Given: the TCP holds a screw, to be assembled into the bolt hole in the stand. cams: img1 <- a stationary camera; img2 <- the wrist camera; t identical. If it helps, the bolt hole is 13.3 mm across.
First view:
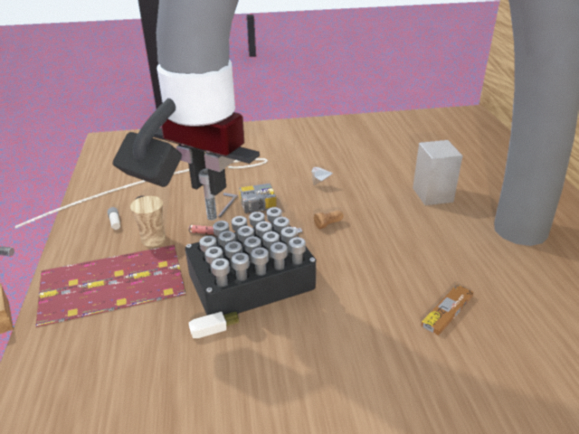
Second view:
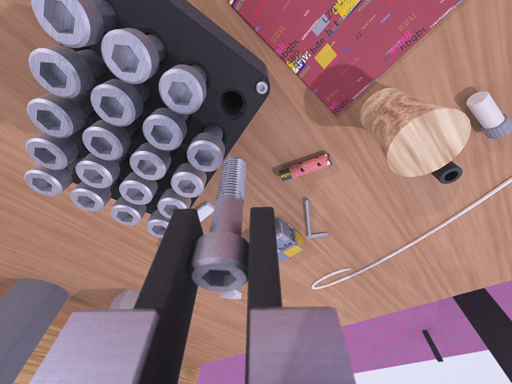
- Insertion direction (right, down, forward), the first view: [0.01, 0.82, 0.58]
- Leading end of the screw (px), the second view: [234, 166]
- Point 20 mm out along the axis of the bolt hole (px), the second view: [227, 118]
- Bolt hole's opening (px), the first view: [204, 247]
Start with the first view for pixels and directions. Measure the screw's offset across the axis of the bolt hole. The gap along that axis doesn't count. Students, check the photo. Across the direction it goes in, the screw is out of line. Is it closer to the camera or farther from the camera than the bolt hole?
Farther
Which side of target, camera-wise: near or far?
Far.
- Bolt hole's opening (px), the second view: [231, 104]
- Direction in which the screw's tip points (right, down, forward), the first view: [0.01, 0.82, 0.58]
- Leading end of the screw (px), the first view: [212, 217]
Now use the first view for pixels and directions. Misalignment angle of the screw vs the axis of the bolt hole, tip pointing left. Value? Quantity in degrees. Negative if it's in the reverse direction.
0
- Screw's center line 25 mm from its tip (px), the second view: [230, 197]
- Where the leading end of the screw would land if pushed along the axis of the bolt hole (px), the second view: [238, 141]
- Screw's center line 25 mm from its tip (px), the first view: [210, 200]
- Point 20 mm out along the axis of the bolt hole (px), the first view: [202, 233]
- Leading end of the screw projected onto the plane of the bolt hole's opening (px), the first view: [214, 236]
